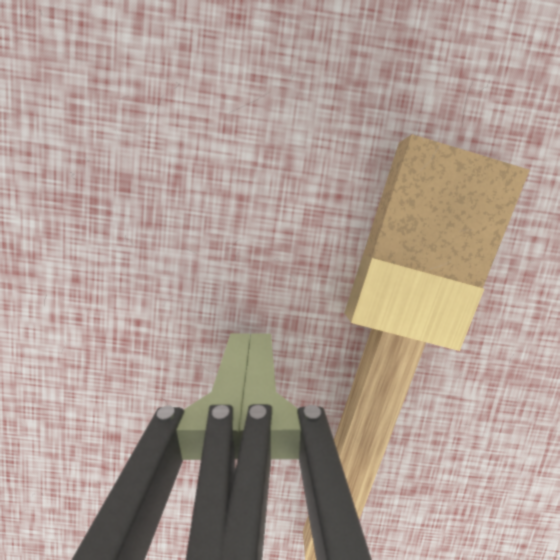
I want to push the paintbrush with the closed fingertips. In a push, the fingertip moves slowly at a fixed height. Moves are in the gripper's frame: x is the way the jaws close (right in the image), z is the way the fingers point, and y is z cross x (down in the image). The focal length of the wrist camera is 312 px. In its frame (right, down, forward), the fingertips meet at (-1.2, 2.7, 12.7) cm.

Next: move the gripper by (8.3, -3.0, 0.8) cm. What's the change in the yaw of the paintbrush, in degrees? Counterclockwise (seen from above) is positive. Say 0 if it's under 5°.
-25

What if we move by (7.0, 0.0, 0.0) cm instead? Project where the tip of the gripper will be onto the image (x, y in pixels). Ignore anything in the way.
(422, 345)

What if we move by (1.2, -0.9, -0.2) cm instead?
(282, 332)

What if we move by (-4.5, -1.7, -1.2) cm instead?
(117, 328)
